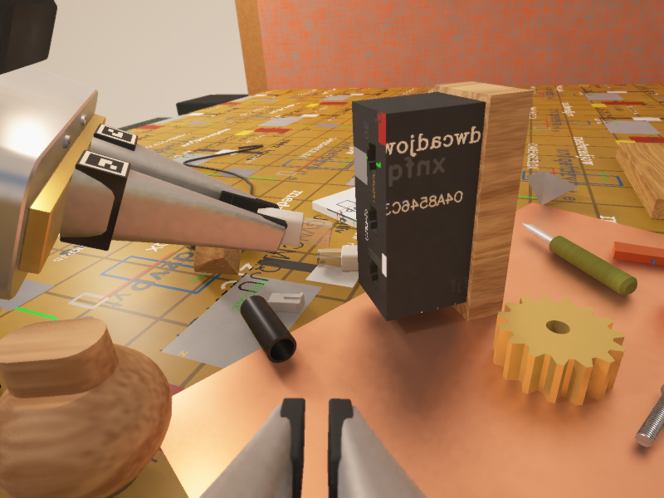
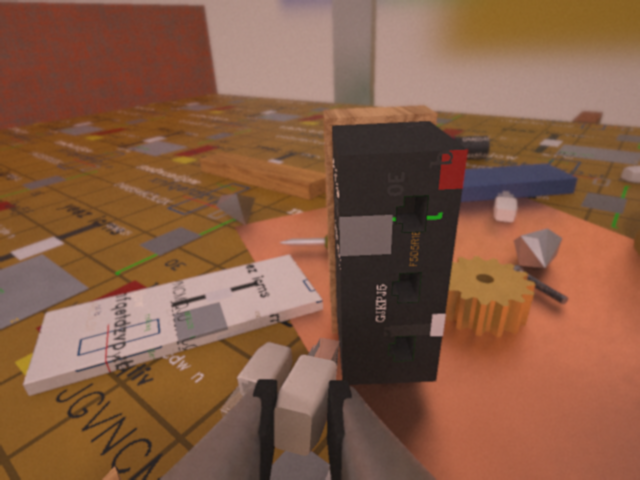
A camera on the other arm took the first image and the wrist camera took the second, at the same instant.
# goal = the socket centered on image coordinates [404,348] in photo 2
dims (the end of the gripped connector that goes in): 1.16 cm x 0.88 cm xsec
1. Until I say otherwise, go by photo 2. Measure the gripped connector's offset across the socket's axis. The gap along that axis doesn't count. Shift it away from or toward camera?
Away
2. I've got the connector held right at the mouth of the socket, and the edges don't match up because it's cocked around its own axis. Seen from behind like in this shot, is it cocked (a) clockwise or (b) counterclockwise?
a
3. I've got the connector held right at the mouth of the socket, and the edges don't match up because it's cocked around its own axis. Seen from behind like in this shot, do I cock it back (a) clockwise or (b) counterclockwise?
b
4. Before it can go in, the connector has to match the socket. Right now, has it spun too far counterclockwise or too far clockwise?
clockwise
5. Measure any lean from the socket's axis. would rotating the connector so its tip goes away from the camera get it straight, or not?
no
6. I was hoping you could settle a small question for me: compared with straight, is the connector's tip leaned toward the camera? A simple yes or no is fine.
No
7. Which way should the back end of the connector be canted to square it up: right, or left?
It should be canted right.
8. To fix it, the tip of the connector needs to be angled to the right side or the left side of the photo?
It needs to be angled to the left side.
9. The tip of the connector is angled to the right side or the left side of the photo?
It is angled to the right side.
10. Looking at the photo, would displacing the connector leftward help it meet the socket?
No
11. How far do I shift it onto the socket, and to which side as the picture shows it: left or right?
27.1 mm to the right
